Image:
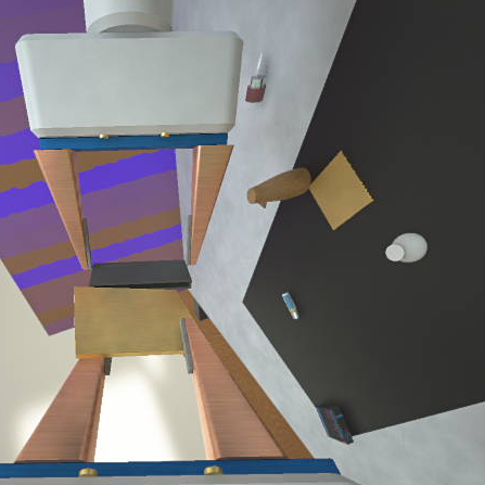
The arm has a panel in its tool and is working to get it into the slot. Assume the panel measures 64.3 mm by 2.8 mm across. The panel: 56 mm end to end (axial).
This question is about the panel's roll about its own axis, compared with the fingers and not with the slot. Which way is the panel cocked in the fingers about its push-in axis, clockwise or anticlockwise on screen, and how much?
clockwise, 11°

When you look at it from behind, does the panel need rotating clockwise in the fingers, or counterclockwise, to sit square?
counterclockwise

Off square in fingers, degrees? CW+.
+11°

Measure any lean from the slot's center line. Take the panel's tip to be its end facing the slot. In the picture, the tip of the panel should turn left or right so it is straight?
right

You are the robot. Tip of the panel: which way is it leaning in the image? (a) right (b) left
b

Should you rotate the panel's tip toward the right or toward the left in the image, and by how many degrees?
Toward the right, 10°

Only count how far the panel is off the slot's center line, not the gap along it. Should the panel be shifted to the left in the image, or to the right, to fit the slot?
It should be shifted to the right.

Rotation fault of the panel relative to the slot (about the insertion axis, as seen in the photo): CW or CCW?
CW

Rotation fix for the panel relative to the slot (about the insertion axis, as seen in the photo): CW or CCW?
CCW

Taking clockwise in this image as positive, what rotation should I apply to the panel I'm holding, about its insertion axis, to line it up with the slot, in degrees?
-11°

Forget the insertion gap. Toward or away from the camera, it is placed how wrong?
Too much toward the camera

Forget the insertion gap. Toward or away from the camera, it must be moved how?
Away from the camera
